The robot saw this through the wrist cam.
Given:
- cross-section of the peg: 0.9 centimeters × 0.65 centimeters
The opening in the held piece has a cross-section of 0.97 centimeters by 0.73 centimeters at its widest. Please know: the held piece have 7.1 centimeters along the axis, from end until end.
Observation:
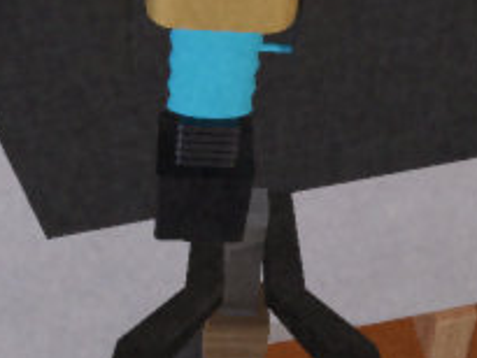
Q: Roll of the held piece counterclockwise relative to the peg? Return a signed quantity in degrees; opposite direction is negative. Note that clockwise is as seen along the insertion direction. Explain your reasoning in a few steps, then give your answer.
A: Across its leading end, its midline runs from (155, 208) to (242, 212)
Matched to the peg, that would run from (155, 208) to (242, 212)
So it's rolled about 0°
Answer: 0
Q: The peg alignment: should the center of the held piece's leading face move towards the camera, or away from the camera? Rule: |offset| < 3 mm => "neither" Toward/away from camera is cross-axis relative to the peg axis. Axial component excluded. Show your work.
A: Leading end at (199, 210), peg at (246, 200)
Gap along the axis ≈ 4.7 mm
Pushed straight on, it lands at (198, 223)
Its miss has a component of 25.4 px towards the camera
Scale that way ≈ 3.99 px/mm
Offset = 25.4 / 3.99 = 6.4 mm
Answer: away
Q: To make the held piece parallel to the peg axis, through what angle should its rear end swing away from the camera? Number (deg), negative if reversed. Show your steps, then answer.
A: If it were straight, the held piece would be seen about 34° from end-on
It's seen about 35° from end-on
Its rear end leans 35 - 34 = 1° away from the camera, so its leading end points towards the camera
Answer: -1
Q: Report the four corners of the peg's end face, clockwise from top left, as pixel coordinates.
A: (225, 187), (267, 188), (268, 214), (225, 213)
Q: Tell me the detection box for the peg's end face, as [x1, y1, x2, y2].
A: [225, 187, 268, 214]
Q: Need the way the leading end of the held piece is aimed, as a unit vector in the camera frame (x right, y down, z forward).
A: [-0.05, 0.62, 0.78]
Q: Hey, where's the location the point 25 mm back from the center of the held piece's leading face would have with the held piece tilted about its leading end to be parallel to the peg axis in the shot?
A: (200, 133)
